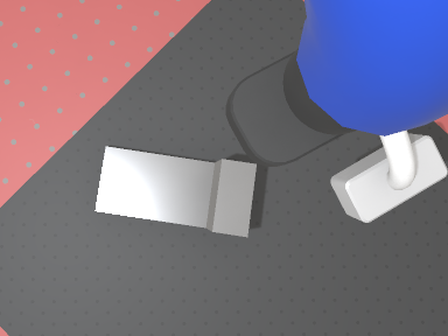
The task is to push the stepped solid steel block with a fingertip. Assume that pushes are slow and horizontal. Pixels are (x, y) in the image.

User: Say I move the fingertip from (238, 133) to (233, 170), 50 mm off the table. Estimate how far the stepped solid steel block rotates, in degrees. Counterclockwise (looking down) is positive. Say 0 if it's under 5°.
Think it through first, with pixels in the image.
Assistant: In the image, it goes mostly down.
The center of mass is at (194, 192).
The push's line passes right of the center of mass.
Pushing down, right of the center of mass, turns it clockwise.
Answer: -11
